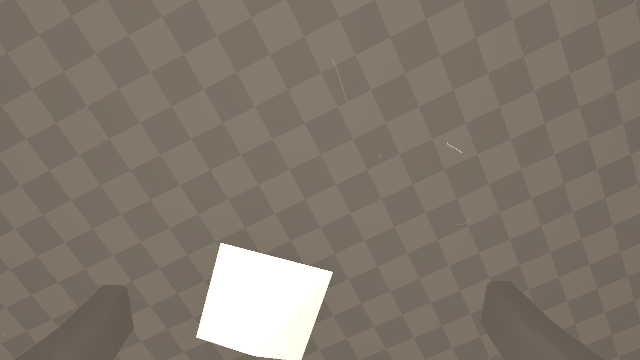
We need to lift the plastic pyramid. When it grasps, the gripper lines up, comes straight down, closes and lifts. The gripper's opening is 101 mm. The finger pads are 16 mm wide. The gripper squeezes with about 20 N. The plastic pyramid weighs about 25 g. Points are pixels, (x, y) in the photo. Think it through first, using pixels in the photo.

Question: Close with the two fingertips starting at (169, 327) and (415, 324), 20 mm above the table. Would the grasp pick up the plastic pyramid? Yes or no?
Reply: Way in: clear.
The fingers overlap it by 10 mm from their tips.
They meet a corner or a slope.
That's too steep for friction to hold.
Answer: No
